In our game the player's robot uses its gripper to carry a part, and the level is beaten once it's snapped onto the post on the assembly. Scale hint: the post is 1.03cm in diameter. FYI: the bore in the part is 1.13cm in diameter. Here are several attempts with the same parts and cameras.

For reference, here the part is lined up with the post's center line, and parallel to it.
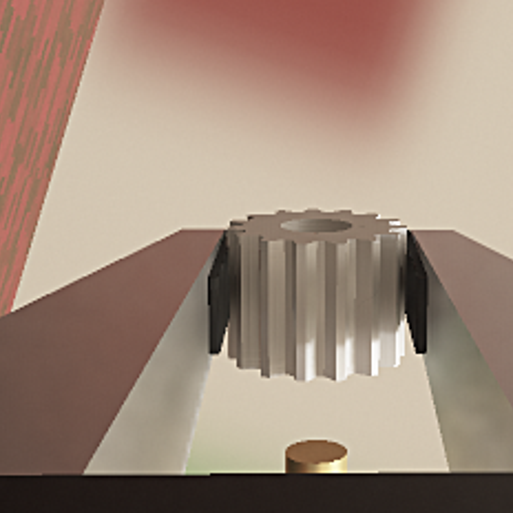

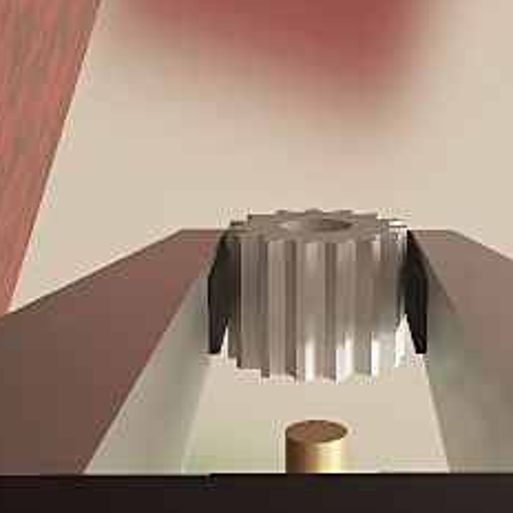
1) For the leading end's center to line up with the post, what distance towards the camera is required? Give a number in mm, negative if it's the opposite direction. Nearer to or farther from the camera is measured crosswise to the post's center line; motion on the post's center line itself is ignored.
0

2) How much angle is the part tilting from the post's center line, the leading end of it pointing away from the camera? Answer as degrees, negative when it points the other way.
-0.4
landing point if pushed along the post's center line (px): [316, 431]
